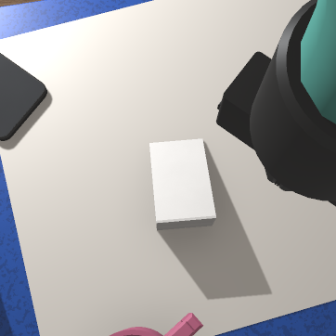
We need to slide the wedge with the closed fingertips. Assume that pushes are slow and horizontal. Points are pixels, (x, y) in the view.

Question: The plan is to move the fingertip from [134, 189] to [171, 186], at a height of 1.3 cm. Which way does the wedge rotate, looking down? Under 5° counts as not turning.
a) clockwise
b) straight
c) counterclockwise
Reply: a
